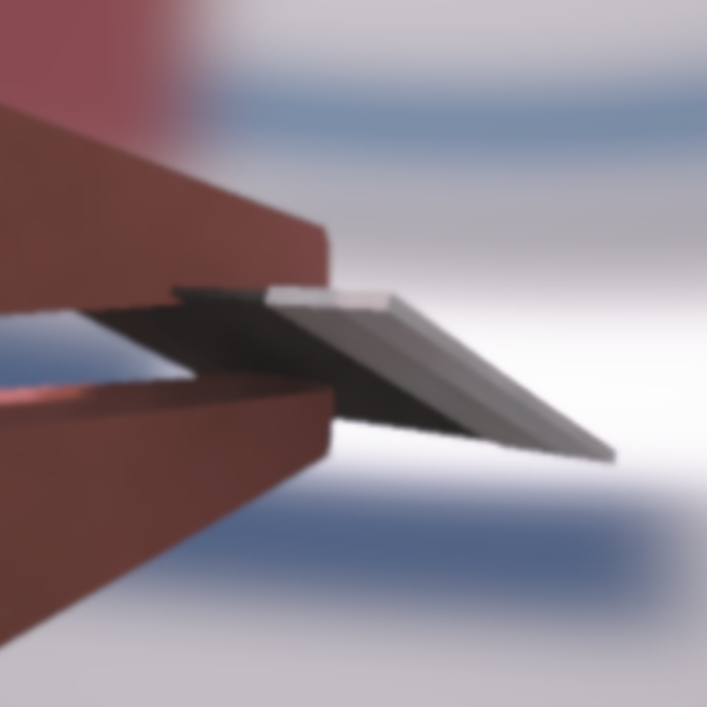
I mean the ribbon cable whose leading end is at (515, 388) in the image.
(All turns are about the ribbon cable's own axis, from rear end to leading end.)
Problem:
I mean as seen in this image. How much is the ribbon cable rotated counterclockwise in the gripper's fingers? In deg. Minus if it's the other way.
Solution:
-28.8
